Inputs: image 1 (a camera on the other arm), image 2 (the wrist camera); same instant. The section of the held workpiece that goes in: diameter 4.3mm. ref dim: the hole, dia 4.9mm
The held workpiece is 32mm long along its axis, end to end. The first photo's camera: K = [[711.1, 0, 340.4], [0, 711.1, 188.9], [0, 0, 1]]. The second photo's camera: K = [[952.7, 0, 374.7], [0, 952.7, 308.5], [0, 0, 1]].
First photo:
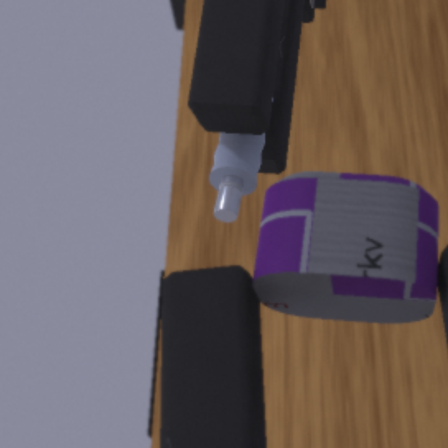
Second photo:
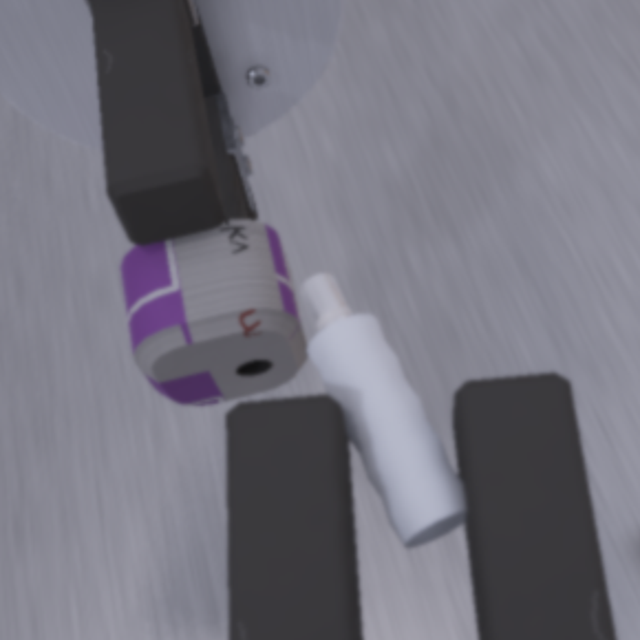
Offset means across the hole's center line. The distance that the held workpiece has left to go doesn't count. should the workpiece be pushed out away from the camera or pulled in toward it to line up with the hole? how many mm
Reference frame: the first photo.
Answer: pulled in toward the camera, 15 mm
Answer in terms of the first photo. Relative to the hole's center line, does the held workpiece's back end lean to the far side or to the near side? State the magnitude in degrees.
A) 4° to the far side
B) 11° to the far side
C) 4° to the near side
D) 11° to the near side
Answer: B
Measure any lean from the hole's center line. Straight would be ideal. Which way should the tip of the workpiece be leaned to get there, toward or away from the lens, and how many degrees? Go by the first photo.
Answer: Away from the lens, 11°
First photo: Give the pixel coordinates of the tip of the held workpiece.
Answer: (225, 215)
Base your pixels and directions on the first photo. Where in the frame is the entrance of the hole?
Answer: (362, 210)
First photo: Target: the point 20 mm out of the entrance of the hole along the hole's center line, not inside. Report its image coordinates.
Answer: (371, 104)
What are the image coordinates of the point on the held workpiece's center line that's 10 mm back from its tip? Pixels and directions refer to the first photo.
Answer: (235, 171)
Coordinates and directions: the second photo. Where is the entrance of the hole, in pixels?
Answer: (254, 368)
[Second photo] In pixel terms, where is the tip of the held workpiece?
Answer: (316, 283)
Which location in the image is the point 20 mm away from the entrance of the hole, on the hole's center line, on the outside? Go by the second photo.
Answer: (281, 503)
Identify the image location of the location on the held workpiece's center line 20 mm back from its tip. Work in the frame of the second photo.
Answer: (389, 429)
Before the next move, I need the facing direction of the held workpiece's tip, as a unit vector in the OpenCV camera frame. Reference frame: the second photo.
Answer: [-0.42, -0.80, 0.42]
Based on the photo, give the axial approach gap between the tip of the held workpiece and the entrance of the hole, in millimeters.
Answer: 2
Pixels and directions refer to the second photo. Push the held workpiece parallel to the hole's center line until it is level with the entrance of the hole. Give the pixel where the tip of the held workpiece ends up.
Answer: (312, 267)
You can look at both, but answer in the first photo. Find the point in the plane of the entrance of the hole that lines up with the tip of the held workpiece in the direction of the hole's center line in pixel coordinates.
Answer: (223, 227)
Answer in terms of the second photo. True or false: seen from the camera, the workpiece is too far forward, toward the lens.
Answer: True
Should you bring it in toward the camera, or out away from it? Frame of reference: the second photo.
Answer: Out away from it
